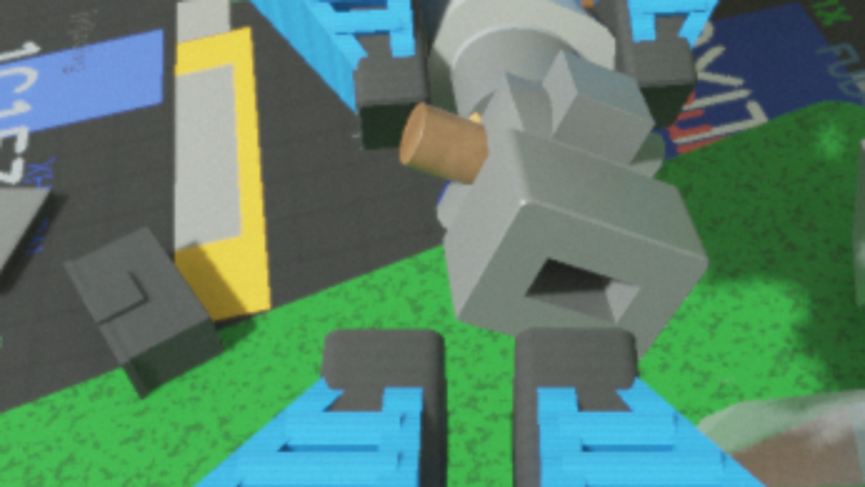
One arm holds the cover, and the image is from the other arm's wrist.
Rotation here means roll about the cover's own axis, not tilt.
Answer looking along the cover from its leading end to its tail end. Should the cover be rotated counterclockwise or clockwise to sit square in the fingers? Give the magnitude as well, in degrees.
counterclockwise, 26.0 degrees
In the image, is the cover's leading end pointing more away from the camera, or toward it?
toward
